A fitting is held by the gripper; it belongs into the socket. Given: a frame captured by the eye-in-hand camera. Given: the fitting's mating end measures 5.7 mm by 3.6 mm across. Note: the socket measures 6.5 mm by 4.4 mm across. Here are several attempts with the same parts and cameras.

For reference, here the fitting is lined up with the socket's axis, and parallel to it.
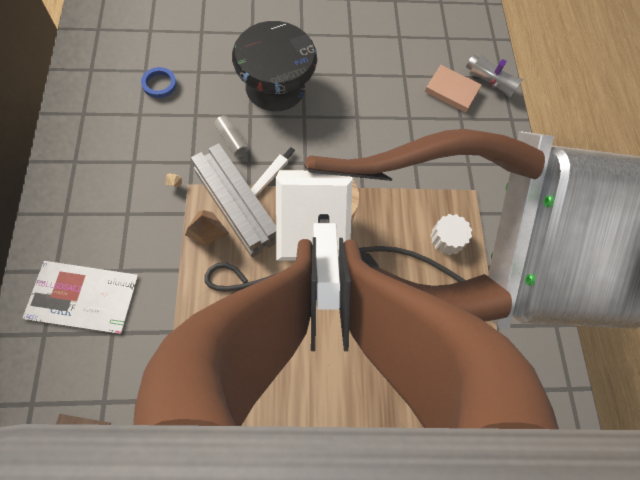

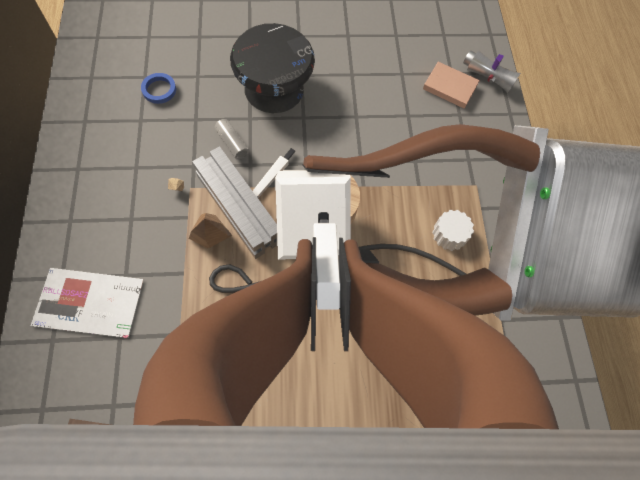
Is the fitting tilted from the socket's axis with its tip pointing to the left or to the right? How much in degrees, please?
0°
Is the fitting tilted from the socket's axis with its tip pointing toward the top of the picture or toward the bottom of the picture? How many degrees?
0°
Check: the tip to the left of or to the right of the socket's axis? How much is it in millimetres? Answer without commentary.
0 mm
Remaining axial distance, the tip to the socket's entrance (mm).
Hard to tell when looking along the axis: roughly 0 to 16 mm. A look from the side would settle it.
